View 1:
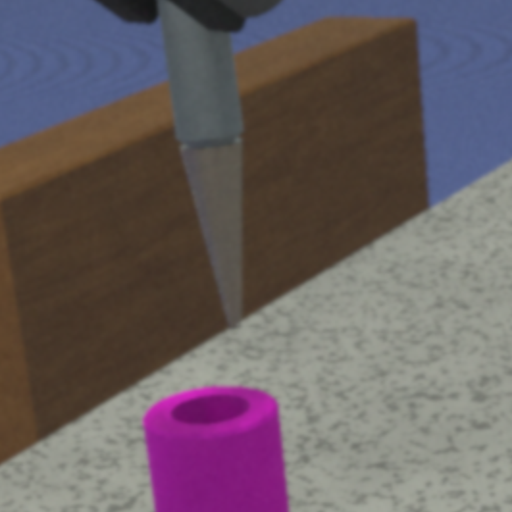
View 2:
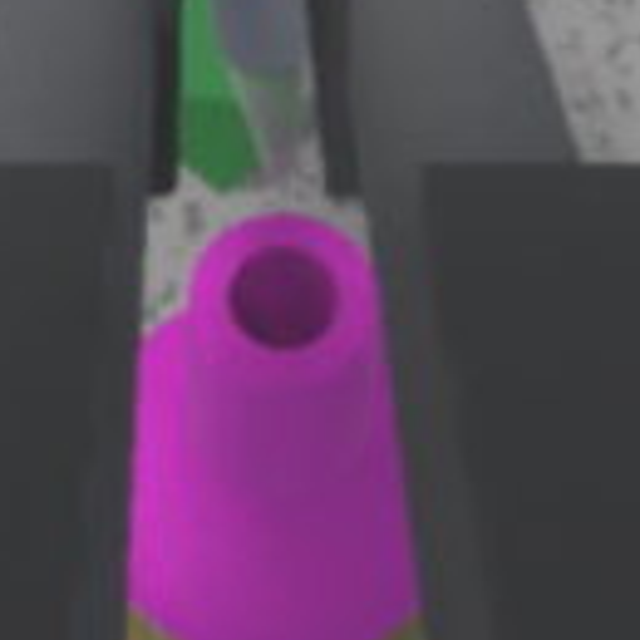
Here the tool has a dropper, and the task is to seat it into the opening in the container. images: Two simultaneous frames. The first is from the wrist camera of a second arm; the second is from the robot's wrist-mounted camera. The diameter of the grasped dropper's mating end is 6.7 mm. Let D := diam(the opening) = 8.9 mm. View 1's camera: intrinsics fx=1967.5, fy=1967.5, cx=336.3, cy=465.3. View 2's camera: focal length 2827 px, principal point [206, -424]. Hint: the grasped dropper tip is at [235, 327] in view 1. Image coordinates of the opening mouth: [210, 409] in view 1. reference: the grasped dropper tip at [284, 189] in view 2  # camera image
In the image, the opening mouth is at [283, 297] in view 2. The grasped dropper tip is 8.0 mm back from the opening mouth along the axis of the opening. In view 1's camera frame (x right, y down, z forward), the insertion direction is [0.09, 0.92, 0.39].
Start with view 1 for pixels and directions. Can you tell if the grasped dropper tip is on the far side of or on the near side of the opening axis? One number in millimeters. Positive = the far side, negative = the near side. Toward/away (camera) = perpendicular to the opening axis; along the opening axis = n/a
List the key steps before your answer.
View 1: tip at [235, 327], opening at [210, 409]
View 2: tip at [284, 189], opening at [283, 297]
Let g be the gap along the axis, d the offset away from view 1's camera, and s the offset to the right in view 1
s ≈ 3.8 mm
In view 1 it looks 8.7 mm out along the axis: 0.93 g + 0.36 d = 8.7
In view 2 it looks -0.3 mm across the axis (right is positive): -0.79 d + 0.61 s = -0.3
Solving: g = 8.1 mm, d = 3.3 mm
Final answer: 3.3
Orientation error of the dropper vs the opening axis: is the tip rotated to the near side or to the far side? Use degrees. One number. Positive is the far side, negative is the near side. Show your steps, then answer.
Tip at [235, 327]
30 mm back along its center line: [199, 54]
If it were straight, that would be at [205, 57]
The difference has a component of 5.1 px to the far side
At about 1.85 px/mm, that's 5.1 / 1.85 = 2.8 mm
Its upper end leans asin(2.8 / 30) = 5° that way, so its tip points to the near side
Final answer: -5
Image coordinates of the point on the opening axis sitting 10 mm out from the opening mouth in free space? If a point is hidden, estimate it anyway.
[200, 323]
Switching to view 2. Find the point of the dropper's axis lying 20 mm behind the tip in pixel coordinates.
[266, 43]
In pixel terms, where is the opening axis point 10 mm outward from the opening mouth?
[286, 236]
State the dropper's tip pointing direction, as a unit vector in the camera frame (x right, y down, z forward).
[0.08, 0.68, 0.72]
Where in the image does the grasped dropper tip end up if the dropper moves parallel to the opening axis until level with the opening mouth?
[281, 238]
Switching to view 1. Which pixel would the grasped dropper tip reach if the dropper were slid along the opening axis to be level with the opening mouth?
[243, 394]
